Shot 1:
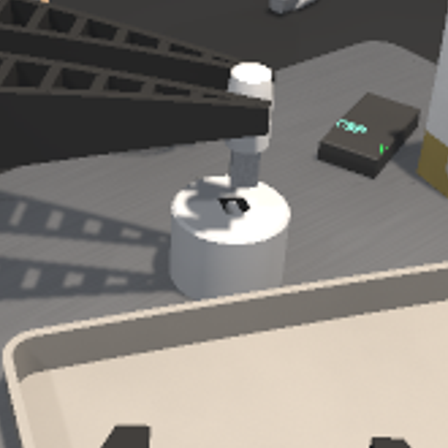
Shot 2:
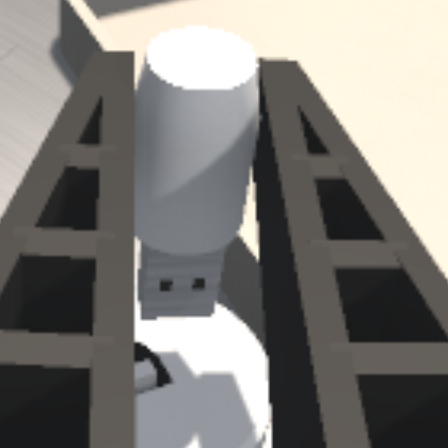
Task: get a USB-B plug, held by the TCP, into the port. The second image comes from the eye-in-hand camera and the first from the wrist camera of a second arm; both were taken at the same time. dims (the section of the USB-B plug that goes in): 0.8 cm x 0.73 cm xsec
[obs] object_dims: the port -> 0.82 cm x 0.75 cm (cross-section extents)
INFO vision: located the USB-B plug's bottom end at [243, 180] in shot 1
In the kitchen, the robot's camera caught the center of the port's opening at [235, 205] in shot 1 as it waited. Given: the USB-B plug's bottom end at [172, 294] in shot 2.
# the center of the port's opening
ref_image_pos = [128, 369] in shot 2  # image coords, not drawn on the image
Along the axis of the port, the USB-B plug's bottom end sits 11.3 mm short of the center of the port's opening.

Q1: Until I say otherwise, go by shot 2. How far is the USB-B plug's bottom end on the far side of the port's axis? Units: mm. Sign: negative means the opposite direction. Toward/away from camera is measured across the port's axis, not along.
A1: 2
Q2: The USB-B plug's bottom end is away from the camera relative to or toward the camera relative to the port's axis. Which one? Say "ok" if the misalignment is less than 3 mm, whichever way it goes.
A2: ok
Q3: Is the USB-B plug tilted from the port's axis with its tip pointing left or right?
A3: left
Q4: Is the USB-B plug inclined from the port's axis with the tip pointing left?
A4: yes
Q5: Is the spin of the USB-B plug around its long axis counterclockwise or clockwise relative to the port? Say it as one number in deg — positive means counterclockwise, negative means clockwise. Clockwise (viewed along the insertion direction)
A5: -17
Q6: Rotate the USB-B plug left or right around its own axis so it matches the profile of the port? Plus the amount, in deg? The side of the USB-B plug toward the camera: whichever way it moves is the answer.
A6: right, 17 degrees
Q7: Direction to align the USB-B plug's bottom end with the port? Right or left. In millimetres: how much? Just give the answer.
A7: left, 4 mm
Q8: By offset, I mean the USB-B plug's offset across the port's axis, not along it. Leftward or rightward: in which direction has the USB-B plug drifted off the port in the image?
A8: Rightward
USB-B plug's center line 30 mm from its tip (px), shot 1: [251, 82]
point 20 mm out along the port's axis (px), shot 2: [134, 252]
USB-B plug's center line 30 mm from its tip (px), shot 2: [199, 80]
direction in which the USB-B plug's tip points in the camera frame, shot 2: [-0.05, 0.81, 0.58]
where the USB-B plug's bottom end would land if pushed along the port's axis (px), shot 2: [167, 357]
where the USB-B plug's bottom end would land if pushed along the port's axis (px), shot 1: [240, 215]
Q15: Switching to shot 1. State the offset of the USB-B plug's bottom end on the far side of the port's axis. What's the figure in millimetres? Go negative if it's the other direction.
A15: -5
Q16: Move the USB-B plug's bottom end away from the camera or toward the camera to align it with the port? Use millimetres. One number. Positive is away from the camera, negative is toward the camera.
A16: 5
